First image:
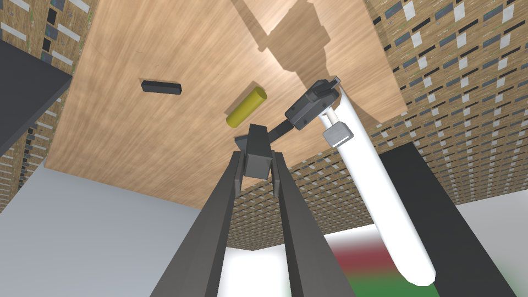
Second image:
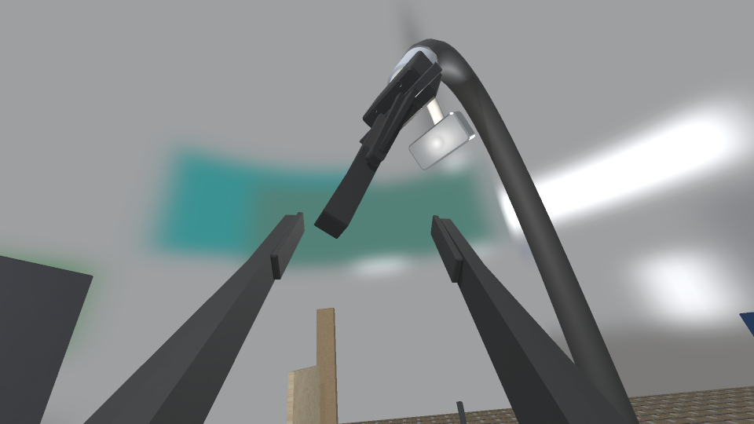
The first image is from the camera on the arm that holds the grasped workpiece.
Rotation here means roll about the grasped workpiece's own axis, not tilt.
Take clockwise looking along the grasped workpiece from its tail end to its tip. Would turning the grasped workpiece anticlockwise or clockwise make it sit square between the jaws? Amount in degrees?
Anticlockwise, 10°

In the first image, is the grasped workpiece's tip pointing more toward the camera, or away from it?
Away
